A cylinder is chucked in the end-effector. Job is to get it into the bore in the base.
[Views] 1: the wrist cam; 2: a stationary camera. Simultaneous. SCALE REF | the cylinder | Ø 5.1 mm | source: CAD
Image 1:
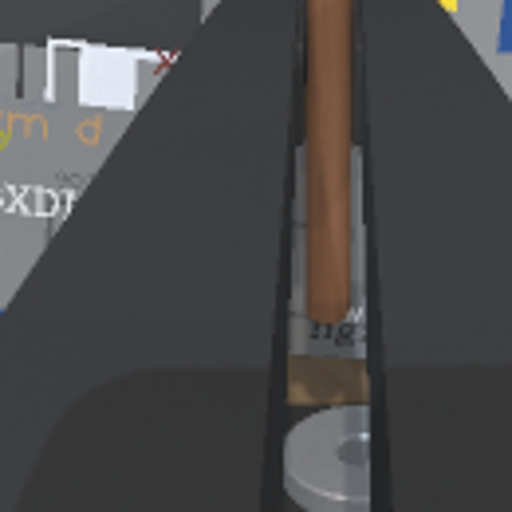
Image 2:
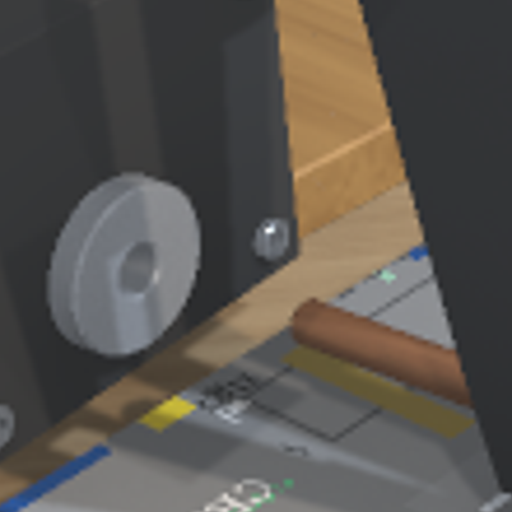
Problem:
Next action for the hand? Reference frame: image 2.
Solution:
Shift the cylinder 1.1 mm toward the bottom of the picture and 4.6 mm nearer to the camera. Then slide it straight in.
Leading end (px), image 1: [327, 316]
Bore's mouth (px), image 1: [361, 449]
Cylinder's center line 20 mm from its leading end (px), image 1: [328, 168]
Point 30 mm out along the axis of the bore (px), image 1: [365, 243]
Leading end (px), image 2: [301, 319]
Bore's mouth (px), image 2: [140, 271]
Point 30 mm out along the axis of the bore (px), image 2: [359, 352]
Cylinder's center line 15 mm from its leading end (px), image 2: [414, 361]
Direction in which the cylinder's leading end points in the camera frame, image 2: [-0.85, -0.27, 0.45]
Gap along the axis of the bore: 18.5 mm
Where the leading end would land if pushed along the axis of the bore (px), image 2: [169, 270]
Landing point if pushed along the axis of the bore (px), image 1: [326, 438]
